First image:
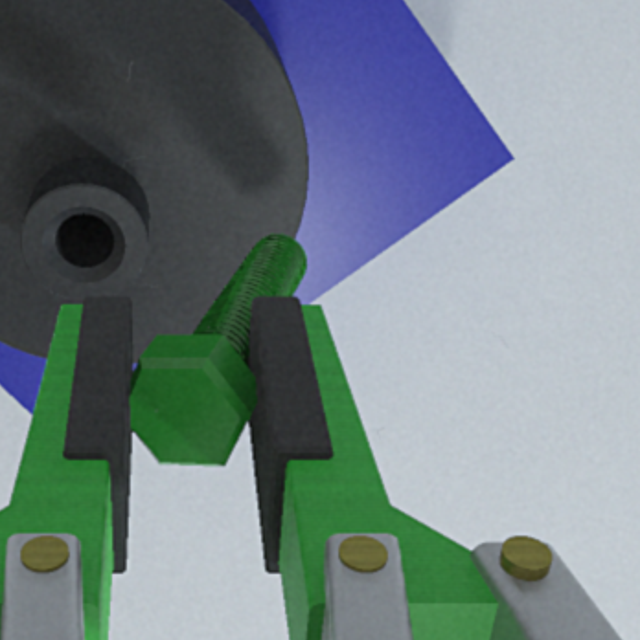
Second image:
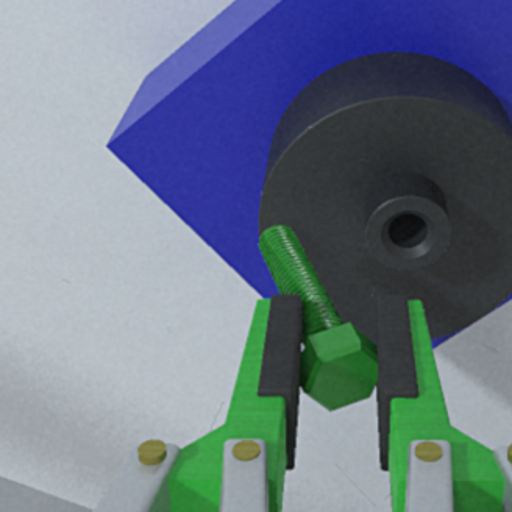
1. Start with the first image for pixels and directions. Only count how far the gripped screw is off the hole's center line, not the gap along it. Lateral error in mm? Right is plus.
33 mm

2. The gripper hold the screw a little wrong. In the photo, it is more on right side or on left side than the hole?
Right side

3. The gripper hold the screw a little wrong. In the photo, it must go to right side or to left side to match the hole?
Left side

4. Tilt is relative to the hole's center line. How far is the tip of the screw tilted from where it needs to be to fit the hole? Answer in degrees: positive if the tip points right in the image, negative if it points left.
+18°

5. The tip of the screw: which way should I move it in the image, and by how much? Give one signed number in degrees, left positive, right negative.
18°

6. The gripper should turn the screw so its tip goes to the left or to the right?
So the tip goes to the left.

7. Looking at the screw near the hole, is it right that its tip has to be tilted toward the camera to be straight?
Yes

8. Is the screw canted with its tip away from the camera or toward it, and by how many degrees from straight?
Tip away from the camera, 3°

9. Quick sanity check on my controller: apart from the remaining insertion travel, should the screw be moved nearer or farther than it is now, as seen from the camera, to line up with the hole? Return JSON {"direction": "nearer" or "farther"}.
{"direction": "nearer"}

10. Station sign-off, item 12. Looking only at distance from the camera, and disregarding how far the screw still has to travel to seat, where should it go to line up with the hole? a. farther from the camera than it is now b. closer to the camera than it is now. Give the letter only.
b

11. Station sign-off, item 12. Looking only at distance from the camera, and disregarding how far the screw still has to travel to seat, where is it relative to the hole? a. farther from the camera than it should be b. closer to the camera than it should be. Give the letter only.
a
